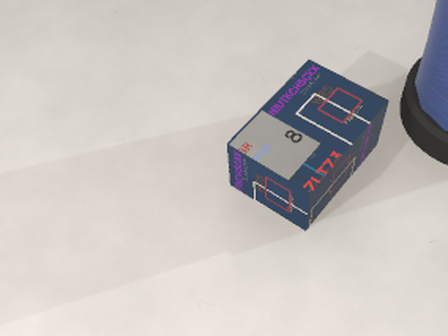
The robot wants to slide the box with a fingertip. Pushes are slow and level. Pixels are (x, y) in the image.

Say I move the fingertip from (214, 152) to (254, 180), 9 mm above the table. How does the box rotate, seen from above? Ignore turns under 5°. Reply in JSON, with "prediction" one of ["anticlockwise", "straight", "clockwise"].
{"prediction": "anticlockwise"}
